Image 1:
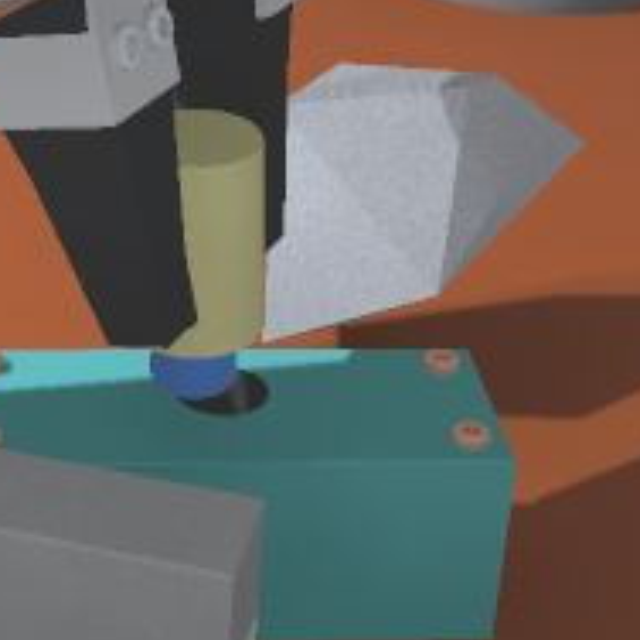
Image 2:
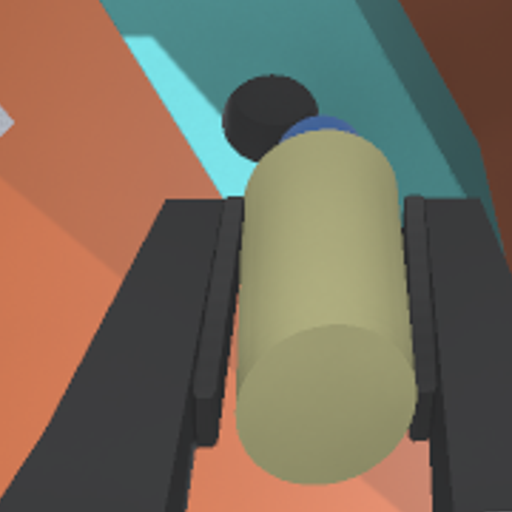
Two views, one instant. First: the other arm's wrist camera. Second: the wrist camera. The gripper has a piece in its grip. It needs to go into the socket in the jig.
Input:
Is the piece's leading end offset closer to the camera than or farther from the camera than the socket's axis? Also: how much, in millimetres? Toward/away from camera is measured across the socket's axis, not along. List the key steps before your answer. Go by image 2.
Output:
Image 2: tip at (319, 154), socket at (270, 119)
Image 1: tip at (193, 374), socket at (222, 390)
Let g be the gap along the axis, d the offset away from image 2's camera, and s the offset to the right in image 2
s ≈ 7.5 mm
In image 2 it looks 3.8 mm out along the axis: 0.54 g + 0.84 d - 0.04 s = 3.8
In image 1 it looks 1.9 mm out along the axis: 0.85 g + 0.24 d - 0.47 s = 1.9
Solving: g = 6.1 mm, d = 1.0 mm
Final answer: 1.0 mm farther
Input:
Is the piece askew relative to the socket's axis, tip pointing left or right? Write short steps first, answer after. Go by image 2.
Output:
Tip at (319, 154)
30 mm back along its center line: (325, 334)
If it were straight, that would be at (308, 335)
The difference has a component of 16.2 px right
At about 9.43 px/mm, that's 16.2 / 9.43 = 1.7 mm
Its rear end leans asin(1.7 / 30) = 3° that way, so its tip points left
Final answer: Left
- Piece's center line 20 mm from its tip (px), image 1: (195, 255)
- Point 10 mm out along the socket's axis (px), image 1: (225, 331)
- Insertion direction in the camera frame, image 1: [-0.04, 0.90, 0.43]
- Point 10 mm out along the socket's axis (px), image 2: (263, 163)
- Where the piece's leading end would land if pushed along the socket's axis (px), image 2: (321, 128)
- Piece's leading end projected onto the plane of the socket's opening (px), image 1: (191, 410)
